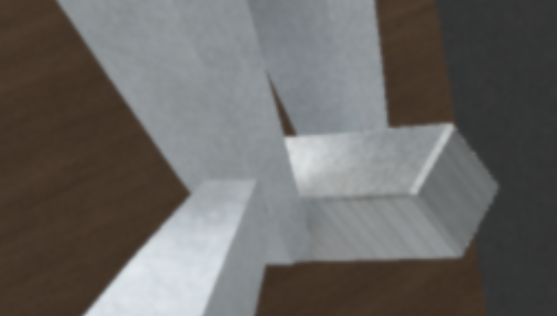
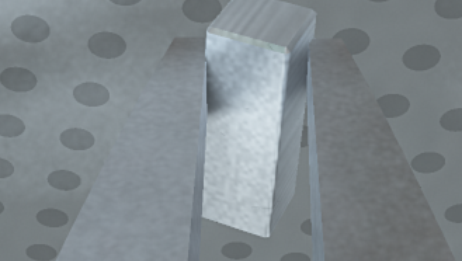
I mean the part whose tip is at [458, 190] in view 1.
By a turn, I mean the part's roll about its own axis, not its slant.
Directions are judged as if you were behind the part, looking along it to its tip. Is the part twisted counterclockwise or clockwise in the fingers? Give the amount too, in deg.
Clockwise, 21.1°
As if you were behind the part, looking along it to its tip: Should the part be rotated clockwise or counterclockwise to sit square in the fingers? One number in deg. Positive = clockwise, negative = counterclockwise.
-21.1
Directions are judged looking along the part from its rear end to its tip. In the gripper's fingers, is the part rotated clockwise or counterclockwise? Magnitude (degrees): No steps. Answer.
Clockwise, 21.1°
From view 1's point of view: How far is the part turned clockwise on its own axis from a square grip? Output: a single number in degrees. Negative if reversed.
-21.1
